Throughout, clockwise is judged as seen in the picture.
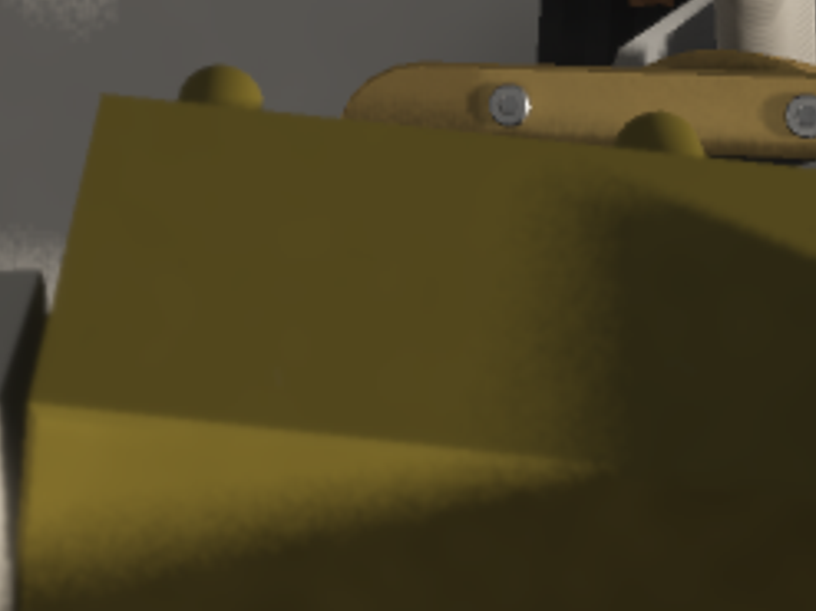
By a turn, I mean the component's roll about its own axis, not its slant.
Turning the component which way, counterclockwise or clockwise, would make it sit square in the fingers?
Counterclockwise
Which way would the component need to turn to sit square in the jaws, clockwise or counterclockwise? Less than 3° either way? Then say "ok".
Counterclockwise
